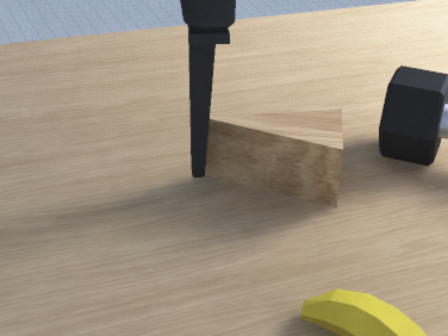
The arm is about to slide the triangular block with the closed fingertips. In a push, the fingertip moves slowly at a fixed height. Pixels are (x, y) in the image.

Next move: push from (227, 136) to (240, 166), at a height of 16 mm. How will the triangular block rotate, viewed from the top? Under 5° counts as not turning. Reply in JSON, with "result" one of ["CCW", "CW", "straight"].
{"result": "CCW"}
